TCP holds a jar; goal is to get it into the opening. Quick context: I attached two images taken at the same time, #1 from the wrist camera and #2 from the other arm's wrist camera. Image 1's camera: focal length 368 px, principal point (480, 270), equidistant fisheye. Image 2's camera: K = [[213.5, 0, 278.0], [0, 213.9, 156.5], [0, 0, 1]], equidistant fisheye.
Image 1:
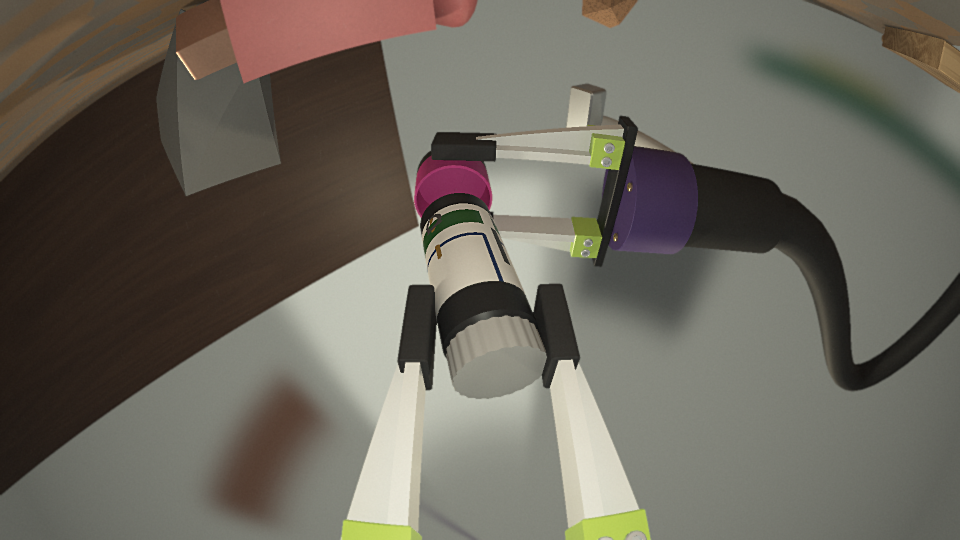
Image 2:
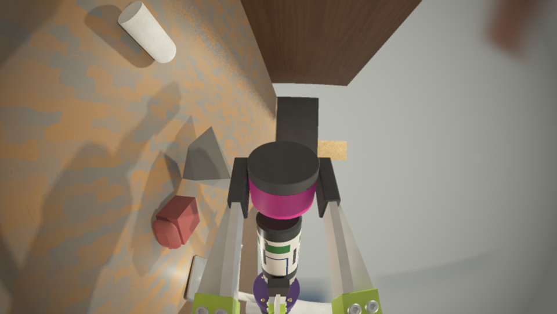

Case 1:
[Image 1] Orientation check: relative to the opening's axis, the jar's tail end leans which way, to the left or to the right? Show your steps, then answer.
Leading end at (455, 221)
50 mm back along its center line: (477, 294)
If it were straight, that would be at (460, 294)
The difference has a component of 17.1 px to the right
At about 2.55 px/mm, that's 17.1 / 2.55 = 6.7 mm
Its tail end leans asin(6.7 / 50) = 8° that way, so its leading end points to the left
Answer: right

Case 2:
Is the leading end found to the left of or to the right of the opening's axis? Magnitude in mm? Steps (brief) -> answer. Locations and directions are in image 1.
Leading end at (455, 221), opening at (453, 200)
Gap along the axis ≈ 22.4 mm
Pushed straight in, it lands at (453, 197)
Its miss has a component of 0.4 px to the right
Scale that way ≈ 1.84 px/mm
Offset = 0.4 / 1.84 = 0.2 mm
Answer: 0.2 mm right

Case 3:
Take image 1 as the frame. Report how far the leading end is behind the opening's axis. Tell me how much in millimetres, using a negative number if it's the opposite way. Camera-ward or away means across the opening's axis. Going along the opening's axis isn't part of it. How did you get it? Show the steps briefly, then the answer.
Image 1: leading end at (455, 221), opening at (453, 200)
Image 2: leading end at (278, 215), opening at (282, 194)
Let g be the gap along the axis, d the offset away from image 1's camera, and s the offset to the right in image 1
s ≈ 0.2 mm
In image 1 it looks 10.1 mm out along the axis: 0.53 g + 0.85 d = 10.1
In image 2 it looks 15.8 mm out along the axis: 0.7 g - 0.02 d + 0.72 s = 15.8
Solving: g = 22.3 mm, d = -2.0 mm
Answer: -2.0

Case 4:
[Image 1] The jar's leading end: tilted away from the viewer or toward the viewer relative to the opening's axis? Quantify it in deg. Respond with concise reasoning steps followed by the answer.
Leading end at (455, 221)
50 mm back along its center line: (477, 294)
If it were straight, that would be at (460, 294)
The difference has a component of 2.1 px away from the viewer
At about 1.76 px/mm, that's 2.1 / 1.76 = 1.2 mm
Its tail end leans asin(1.2 / 50) = 1° that way, so its leading end points toward the viewer
Answer: 1° toward
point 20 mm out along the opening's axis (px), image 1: (454, 221)
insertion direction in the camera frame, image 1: [-0.09, -0.67, 0.73]
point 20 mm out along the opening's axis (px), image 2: (281, 213)
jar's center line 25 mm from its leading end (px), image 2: (279, 236)
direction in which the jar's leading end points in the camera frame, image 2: [-0.01, -0.88, -0.47]
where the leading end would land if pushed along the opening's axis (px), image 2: (279, 194)
